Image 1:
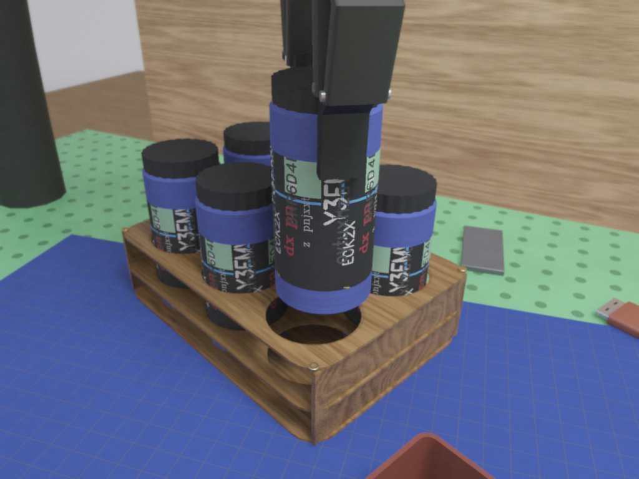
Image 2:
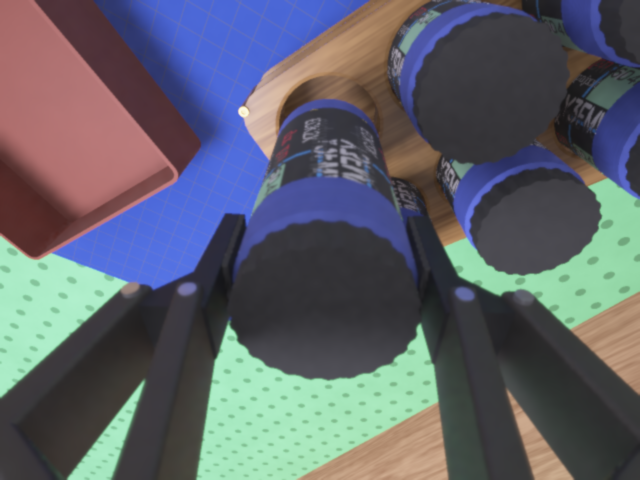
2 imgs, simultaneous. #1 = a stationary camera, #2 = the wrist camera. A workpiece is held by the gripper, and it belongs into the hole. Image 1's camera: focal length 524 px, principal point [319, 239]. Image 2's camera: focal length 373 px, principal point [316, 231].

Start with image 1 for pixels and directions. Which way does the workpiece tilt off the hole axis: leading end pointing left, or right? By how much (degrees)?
0°
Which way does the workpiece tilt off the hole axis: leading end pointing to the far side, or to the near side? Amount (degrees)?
0°
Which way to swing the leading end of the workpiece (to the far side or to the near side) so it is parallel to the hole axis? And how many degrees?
0°
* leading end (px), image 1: [323, 287]
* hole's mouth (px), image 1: [313, 312]
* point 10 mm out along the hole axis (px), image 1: [313, 299]
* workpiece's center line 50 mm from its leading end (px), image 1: [324, 214]
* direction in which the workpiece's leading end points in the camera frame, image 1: [-0.01, 0.88, 0.48]
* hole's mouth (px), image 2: [329, 129]
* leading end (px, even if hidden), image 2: [327, 150]
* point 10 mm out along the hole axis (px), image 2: [329, 135]
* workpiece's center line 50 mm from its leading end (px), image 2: [326, 193]
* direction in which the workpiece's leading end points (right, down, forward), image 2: [0.03, -0.57, 0.82]
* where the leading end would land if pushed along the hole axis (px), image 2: [327, 138]
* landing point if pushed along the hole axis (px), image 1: [322, 311]
